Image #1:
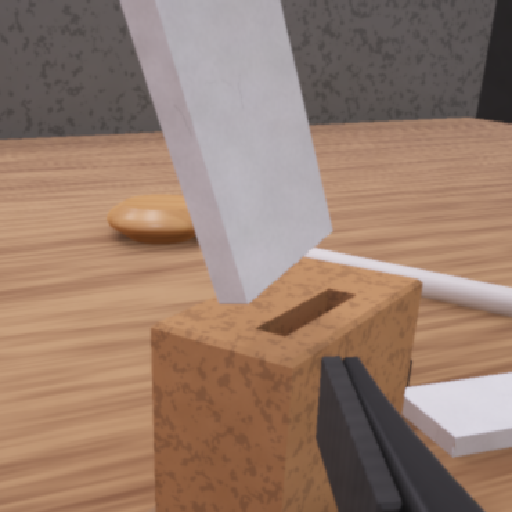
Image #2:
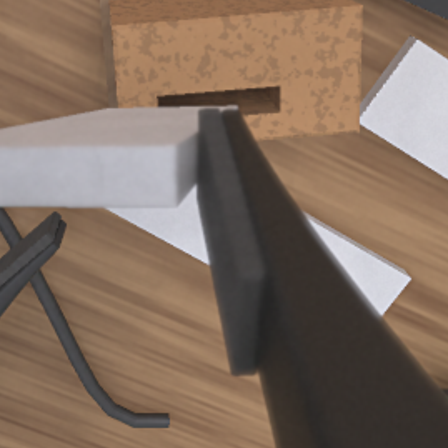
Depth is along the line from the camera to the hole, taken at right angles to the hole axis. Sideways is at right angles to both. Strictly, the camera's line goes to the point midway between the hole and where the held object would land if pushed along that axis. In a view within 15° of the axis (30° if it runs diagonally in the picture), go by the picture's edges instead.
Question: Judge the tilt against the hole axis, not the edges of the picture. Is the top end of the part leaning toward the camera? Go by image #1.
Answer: Yes

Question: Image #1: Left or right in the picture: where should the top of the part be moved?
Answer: Right

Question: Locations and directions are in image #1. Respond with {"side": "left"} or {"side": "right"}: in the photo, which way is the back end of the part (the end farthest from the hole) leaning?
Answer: {"side": "left"}

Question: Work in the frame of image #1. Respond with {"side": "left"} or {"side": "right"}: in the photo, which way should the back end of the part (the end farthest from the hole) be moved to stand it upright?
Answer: {"side": "right"}

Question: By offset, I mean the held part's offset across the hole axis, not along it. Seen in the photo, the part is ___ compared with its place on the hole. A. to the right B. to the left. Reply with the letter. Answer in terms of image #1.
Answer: B

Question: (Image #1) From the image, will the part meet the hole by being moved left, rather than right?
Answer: No

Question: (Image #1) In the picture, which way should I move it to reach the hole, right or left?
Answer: right

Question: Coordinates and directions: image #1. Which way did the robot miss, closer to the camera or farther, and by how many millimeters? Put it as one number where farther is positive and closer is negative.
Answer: -10.4 mm

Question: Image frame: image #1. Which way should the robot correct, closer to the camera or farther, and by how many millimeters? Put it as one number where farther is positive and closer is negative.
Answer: +10.4 mm

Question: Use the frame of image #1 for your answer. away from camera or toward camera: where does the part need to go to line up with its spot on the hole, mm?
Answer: away from camera, 10.4 mm

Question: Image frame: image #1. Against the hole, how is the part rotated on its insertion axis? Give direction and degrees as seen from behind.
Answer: Clockwise 1.8°

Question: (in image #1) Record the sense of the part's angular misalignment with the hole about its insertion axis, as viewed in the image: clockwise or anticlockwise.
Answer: clockwise

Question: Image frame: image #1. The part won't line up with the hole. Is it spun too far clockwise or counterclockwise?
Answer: It's spun 1.8° too far clockwise.
